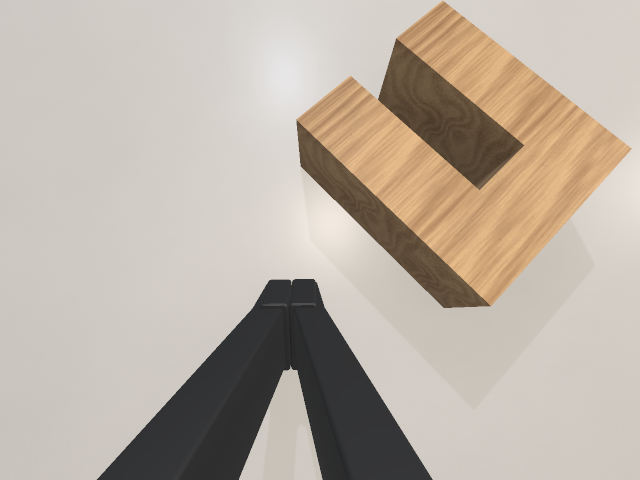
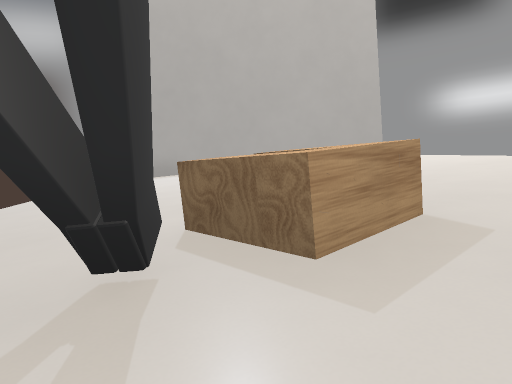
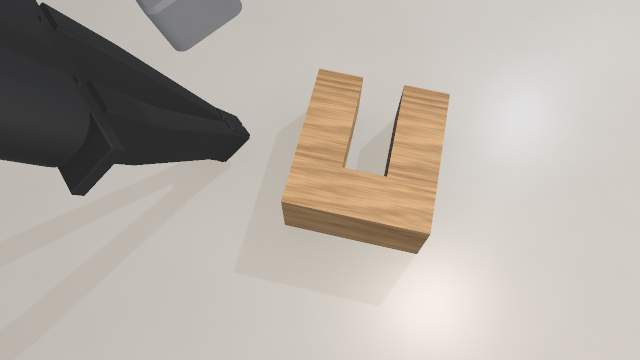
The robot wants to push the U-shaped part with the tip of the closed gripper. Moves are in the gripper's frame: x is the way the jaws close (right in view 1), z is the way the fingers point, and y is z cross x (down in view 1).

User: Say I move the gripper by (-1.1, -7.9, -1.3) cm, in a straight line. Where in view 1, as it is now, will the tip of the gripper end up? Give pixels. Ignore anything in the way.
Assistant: (238, 64)

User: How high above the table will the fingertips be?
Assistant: 6.0 cm

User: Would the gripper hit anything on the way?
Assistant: No
